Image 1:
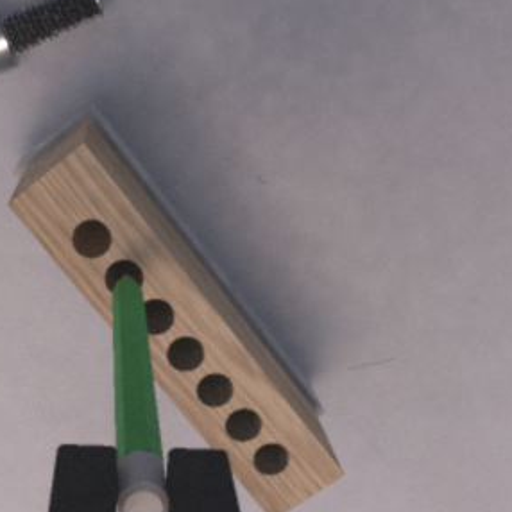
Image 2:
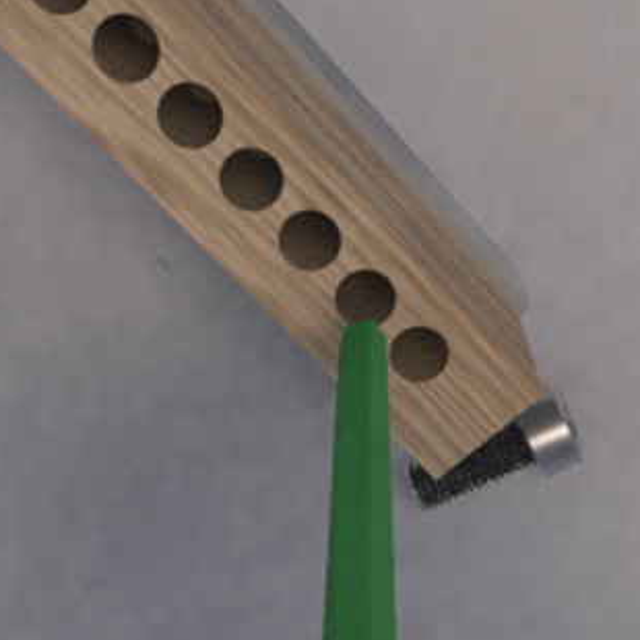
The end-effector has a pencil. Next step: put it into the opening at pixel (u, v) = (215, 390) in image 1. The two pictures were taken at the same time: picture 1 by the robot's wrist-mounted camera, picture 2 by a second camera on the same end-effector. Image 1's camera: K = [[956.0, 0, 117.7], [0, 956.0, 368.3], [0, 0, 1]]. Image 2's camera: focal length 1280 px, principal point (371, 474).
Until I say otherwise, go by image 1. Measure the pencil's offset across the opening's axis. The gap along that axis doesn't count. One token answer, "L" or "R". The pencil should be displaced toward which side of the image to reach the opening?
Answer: R
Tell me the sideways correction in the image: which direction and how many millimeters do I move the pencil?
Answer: Right, 18.8 mm
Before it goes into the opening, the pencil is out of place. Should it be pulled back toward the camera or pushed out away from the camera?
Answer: Pushed out
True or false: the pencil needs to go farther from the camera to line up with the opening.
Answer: True
